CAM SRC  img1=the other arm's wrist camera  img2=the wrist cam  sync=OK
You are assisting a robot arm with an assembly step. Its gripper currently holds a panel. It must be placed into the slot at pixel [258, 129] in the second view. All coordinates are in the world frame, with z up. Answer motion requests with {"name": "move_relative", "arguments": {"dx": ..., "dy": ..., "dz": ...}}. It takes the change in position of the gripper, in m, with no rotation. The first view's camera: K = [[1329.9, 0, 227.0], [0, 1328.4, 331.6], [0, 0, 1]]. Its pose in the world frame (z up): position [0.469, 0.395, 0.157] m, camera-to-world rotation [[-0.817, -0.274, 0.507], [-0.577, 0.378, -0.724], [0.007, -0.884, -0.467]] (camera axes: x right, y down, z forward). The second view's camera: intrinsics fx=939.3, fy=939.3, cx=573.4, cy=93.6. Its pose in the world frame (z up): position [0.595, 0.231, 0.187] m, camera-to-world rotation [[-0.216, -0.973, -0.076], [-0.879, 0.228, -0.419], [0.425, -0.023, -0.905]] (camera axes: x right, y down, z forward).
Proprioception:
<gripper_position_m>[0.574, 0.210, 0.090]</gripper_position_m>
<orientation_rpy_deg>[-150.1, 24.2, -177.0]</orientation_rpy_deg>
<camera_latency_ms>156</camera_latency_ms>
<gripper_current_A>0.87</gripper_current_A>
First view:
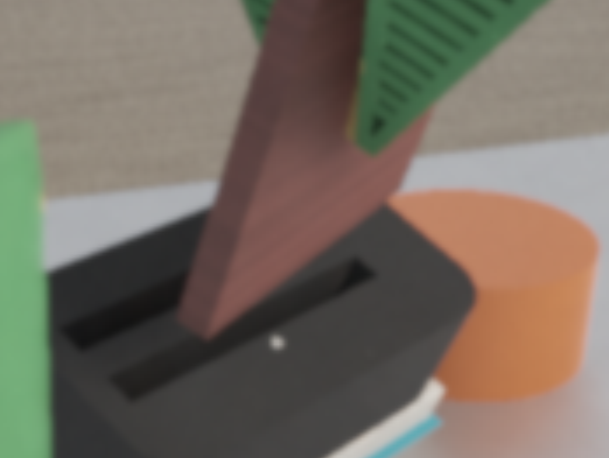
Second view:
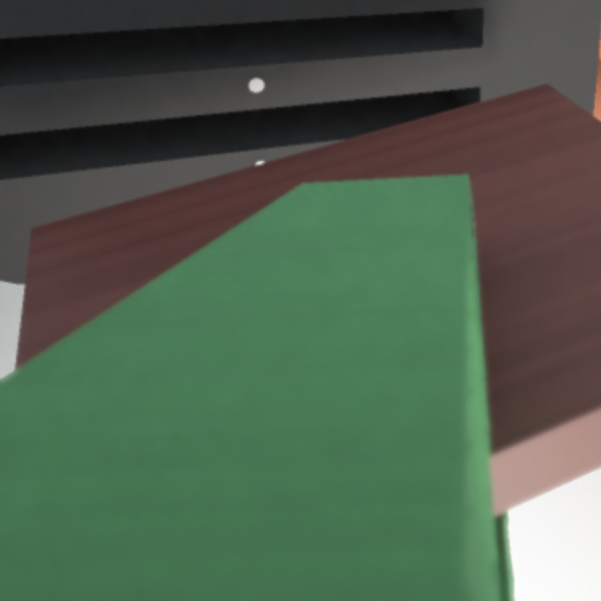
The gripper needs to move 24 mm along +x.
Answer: {"name": "move_relative", "arguments": {"dx": 0.024, "dy": 0.000, "dz": 0.000}}
